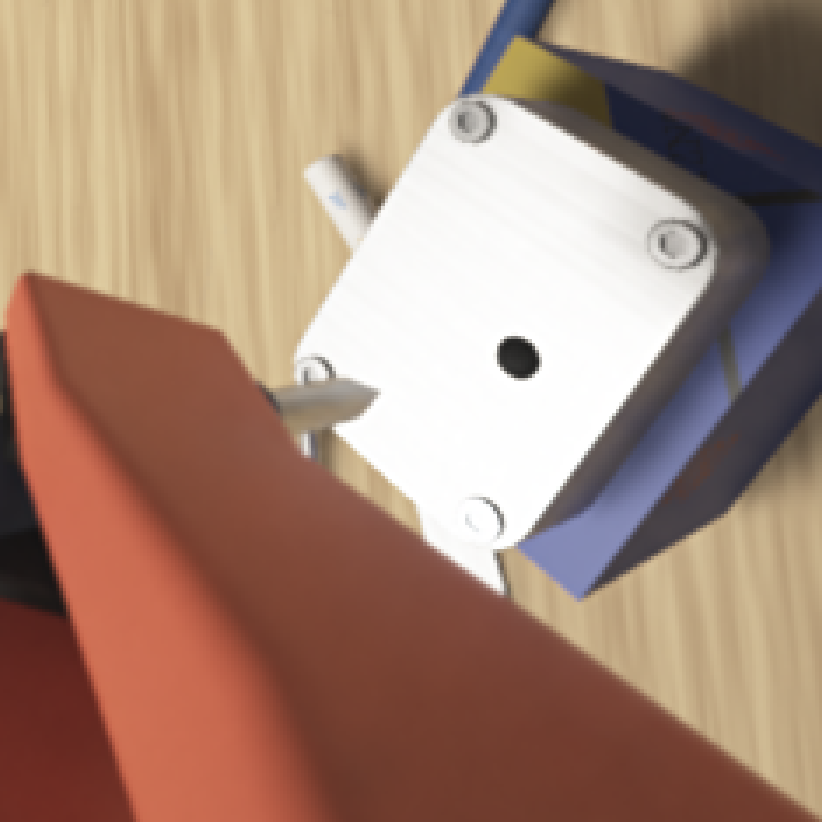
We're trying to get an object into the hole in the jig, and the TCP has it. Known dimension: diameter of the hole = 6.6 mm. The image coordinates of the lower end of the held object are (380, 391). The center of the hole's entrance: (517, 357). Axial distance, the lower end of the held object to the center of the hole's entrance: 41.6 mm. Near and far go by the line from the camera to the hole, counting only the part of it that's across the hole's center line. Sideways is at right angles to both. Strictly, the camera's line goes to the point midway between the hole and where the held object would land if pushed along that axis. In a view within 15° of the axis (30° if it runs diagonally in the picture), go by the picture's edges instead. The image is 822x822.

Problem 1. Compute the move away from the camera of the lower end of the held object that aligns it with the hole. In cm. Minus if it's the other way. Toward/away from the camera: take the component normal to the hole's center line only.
0.0
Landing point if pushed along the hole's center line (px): (522, 361)
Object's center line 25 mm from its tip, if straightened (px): (264, 416)
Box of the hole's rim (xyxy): [494, 334, 542, 381]
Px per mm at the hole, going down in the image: 7.5
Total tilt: 0°
